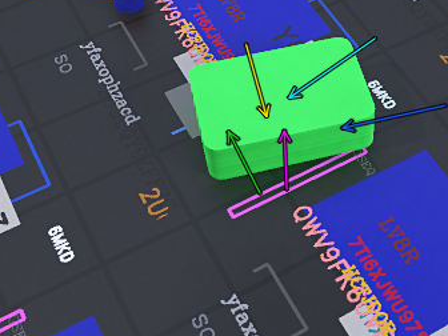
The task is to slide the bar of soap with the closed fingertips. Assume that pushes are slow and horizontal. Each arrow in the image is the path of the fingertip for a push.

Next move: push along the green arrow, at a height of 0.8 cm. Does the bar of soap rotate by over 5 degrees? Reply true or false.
true
